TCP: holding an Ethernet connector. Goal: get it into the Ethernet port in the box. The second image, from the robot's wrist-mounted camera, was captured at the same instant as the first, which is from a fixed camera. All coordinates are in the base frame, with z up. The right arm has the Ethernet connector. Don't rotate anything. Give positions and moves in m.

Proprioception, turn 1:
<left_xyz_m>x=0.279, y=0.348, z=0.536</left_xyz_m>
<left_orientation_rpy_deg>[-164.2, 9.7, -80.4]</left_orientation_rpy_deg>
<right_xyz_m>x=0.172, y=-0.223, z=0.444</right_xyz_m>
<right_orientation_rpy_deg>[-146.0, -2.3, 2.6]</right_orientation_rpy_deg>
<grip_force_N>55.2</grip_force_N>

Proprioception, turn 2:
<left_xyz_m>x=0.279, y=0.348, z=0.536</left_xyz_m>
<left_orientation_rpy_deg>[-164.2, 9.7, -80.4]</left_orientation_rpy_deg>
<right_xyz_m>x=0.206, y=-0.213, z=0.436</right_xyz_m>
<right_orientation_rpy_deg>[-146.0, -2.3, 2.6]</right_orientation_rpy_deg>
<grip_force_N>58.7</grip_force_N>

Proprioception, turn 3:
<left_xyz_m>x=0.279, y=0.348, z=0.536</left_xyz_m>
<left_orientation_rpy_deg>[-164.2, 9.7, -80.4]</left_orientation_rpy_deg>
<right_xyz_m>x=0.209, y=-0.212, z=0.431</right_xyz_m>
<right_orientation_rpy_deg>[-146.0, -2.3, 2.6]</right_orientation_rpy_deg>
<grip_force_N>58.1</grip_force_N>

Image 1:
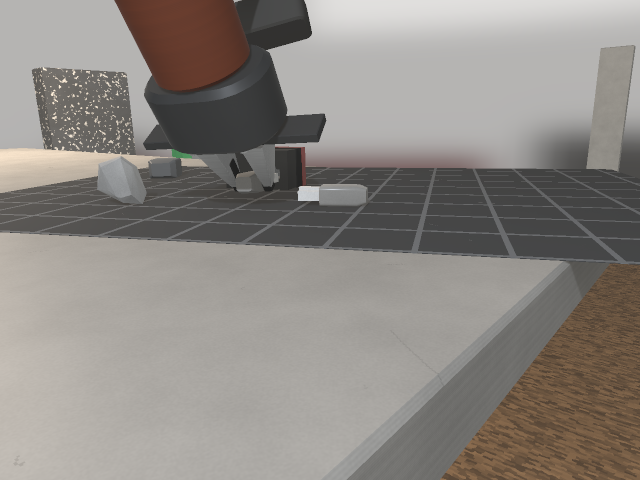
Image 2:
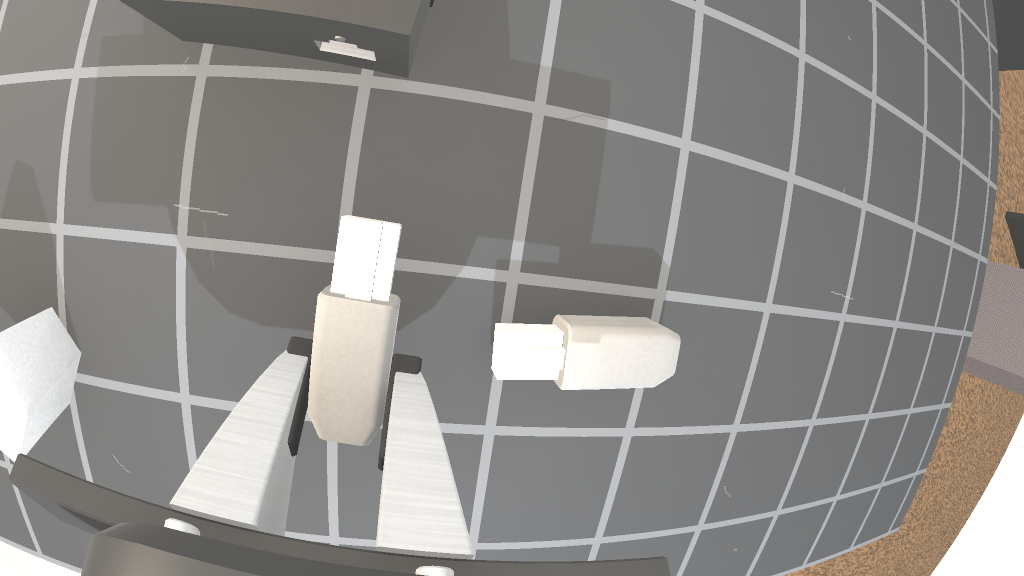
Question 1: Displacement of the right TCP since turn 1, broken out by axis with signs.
x=0.037, y=0.011, z=-0.013

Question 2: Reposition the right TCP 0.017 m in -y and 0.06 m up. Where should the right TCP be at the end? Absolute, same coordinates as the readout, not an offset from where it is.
x=0.209, y=-0.229, z=0.491

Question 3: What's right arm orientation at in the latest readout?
[-146.0, -2.3, 2.6]
